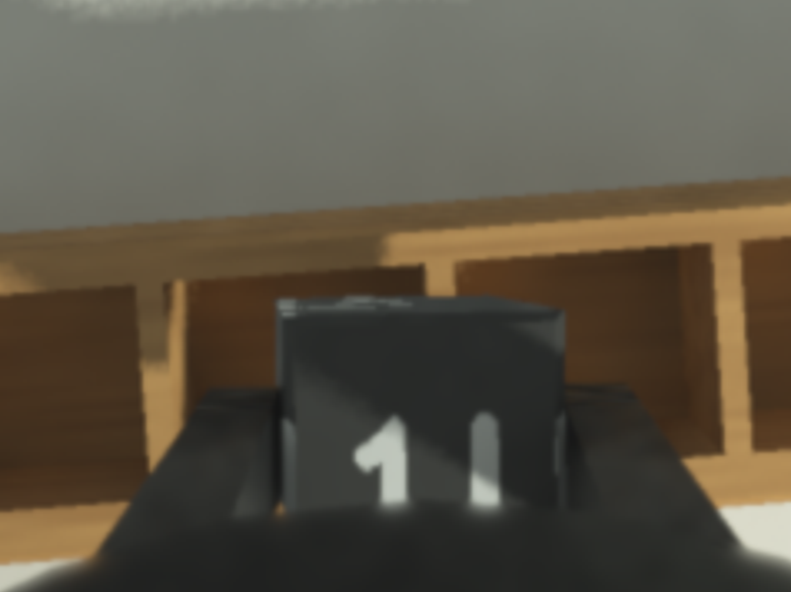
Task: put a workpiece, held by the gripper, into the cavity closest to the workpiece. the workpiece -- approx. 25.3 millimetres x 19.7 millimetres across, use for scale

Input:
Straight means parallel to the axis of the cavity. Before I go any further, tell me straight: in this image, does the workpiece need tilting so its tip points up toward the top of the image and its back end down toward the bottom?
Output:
Yes
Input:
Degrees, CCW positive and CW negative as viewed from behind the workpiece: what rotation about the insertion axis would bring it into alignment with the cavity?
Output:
3°
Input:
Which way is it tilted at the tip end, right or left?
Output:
left
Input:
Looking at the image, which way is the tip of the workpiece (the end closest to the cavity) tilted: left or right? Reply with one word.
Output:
left
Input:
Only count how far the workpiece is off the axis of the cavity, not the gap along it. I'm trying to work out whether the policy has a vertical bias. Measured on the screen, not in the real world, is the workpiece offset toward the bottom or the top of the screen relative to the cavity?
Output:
Top
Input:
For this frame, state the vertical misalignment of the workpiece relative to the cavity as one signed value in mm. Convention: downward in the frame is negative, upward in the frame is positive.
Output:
+2 mm
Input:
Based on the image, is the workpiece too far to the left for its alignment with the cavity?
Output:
No
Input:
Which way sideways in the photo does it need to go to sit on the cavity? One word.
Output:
left
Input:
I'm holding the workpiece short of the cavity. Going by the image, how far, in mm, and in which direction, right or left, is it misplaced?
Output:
10 mm, right
